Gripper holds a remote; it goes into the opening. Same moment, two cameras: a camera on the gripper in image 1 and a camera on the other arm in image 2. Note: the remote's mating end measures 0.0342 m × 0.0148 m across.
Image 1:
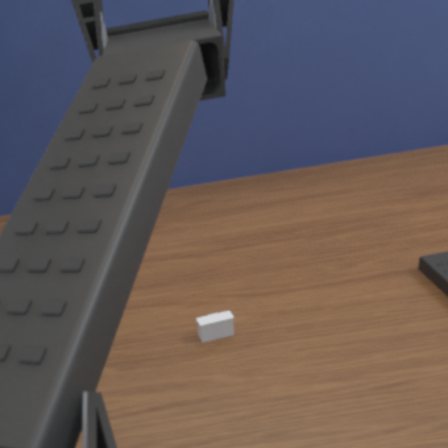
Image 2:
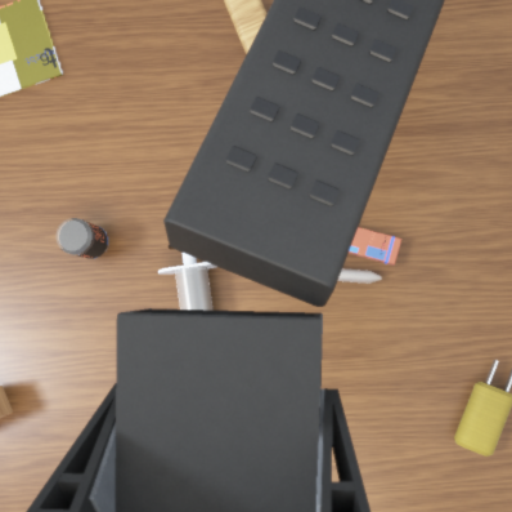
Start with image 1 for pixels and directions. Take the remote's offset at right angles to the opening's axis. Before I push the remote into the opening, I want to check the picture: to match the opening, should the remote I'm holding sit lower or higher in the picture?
lower

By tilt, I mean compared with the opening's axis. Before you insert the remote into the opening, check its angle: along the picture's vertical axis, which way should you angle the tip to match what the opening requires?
Down

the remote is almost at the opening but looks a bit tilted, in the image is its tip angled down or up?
its tip is angled up.

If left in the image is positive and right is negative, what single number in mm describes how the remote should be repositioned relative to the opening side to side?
-5 mm

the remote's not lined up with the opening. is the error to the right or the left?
to the left

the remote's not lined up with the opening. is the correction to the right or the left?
to the right

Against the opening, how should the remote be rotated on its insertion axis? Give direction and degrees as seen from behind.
Clockwise 6.2°

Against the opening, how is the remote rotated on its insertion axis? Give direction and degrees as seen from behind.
Anticlockwise 6.2°

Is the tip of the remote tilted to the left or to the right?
The tip is tilted to the right.

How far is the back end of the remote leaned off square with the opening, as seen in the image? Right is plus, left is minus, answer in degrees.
-14.6°
